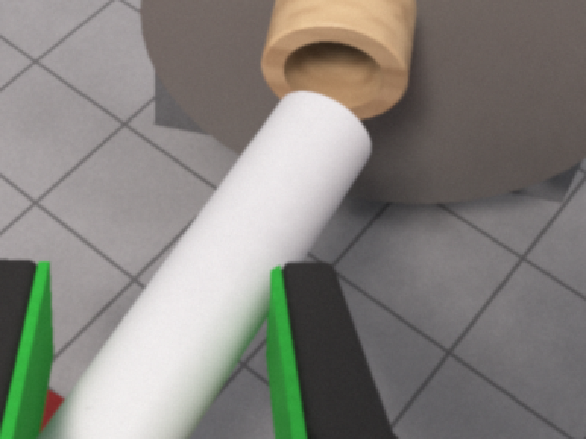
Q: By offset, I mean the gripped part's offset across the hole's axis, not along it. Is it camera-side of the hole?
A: Yes.
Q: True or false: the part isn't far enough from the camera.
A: True
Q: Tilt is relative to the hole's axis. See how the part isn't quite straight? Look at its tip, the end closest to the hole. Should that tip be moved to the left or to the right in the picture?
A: Left
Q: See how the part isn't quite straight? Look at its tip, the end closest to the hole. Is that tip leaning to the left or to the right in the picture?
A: Right
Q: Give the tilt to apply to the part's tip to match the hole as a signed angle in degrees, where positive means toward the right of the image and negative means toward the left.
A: -19.2°
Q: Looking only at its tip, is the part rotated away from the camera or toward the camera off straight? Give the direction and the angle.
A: Toward the camera, 1.6°
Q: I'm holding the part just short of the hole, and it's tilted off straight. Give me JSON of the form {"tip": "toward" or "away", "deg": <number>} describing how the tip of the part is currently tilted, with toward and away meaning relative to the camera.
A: {"tip": "toward", "deg": 1.6}
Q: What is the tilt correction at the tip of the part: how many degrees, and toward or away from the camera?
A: 1.6° away from the camera
